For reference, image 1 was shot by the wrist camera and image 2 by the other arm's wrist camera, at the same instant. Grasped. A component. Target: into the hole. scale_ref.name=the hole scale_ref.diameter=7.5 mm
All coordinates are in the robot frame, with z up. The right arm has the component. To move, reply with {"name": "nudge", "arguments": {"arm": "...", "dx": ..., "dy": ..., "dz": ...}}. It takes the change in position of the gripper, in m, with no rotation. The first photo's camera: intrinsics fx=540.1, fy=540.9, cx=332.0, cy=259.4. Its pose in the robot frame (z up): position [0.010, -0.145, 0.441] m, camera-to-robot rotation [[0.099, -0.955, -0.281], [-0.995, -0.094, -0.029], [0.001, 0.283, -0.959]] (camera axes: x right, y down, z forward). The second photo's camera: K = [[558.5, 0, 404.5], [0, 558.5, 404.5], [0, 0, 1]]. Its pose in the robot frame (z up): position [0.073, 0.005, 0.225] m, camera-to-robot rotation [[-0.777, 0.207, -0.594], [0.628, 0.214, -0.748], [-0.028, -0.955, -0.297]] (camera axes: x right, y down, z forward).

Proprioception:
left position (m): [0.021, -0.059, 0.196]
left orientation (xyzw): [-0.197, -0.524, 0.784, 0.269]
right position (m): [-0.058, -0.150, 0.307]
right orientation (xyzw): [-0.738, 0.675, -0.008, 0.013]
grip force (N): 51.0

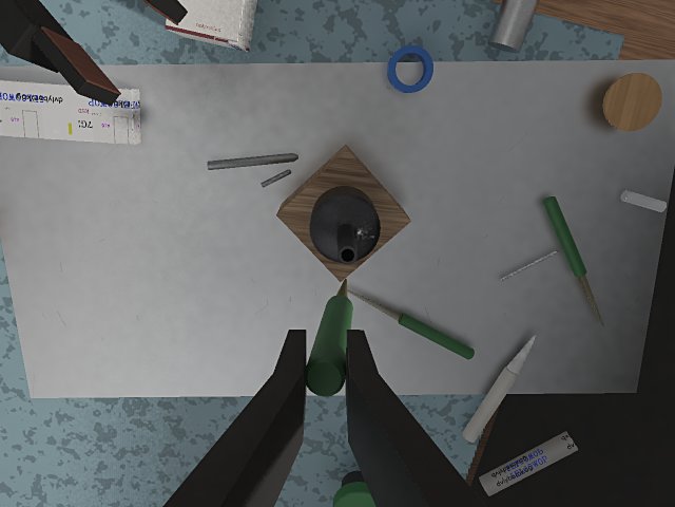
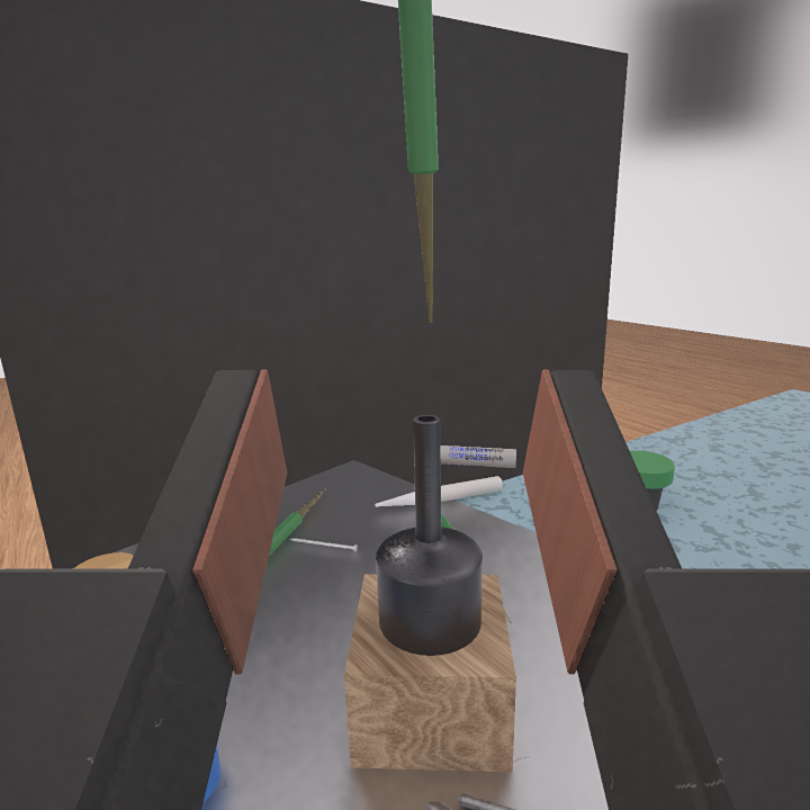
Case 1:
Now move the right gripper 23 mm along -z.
{"name": "nudge", "arguments": {"arm": "right", "dx": 0.000, "dy": 0.000, "dz": -0.023}}
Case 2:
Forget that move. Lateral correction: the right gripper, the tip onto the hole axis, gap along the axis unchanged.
{"name": "nudge", "arguments": {"arm": "right", "dx": 0.001, "dy": -0.002, "dz": 0.000}}
